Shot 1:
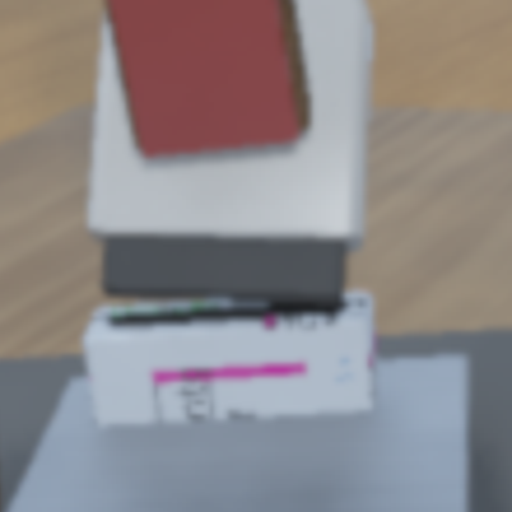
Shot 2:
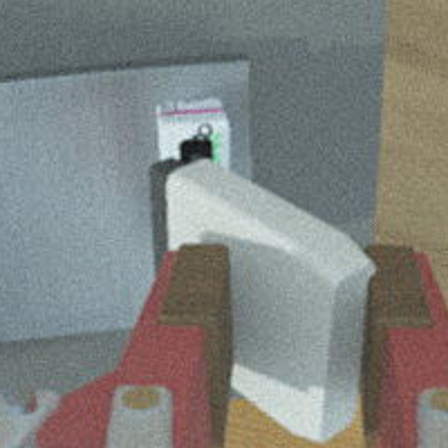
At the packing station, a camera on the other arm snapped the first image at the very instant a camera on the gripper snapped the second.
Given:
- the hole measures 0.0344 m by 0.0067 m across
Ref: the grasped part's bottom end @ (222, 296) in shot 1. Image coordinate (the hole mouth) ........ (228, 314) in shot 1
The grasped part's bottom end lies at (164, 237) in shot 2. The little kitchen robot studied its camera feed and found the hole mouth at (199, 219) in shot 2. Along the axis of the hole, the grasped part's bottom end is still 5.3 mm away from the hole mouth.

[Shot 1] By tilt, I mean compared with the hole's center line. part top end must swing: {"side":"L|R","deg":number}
{"side":"L","deg":10}
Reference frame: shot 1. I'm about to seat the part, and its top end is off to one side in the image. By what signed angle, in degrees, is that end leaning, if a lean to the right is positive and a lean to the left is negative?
10°
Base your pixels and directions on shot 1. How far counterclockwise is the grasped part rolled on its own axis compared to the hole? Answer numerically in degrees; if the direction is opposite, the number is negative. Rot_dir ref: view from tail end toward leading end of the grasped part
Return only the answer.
0
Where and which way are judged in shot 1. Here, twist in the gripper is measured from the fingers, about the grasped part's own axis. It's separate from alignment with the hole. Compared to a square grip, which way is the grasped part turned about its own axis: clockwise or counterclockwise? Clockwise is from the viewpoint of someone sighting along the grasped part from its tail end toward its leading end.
clockwise
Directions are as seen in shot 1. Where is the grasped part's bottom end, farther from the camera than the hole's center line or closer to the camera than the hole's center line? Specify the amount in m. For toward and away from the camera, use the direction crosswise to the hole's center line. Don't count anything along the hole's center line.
closer, 0.0074 m
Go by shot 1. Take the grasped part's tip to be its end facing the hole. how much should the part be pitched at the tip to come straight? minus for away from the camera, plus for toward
-32°
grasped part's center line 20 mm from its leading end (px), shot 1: (230, 158)
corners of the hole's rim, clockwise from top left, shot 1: (114, 313), (349, 298), (346, 314), (106, 329)
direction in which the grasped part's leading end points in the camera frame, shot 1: [-0.05, 0.98, -0.18]
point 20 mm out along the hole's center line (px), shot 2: (211, 269)
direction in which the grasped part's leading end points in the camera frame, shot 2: [-0.71, -0.46, 0.54]
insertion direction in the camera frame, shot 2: [-0.21, -0.53, 0.82]
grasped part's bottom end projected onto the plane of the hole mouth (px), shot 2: (162, 225)
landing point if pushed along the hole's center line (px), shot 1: (226, 332)
